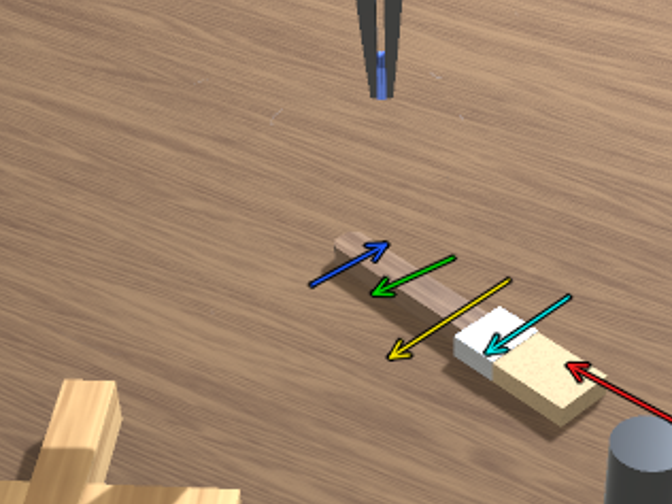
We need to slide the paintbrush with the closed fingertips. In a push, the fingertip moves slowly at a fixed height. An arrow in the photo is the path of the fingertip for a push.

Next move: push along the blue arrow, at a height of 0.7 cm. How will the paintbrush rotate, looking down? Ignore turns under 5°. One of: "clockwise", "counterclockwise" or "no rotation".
clockwise
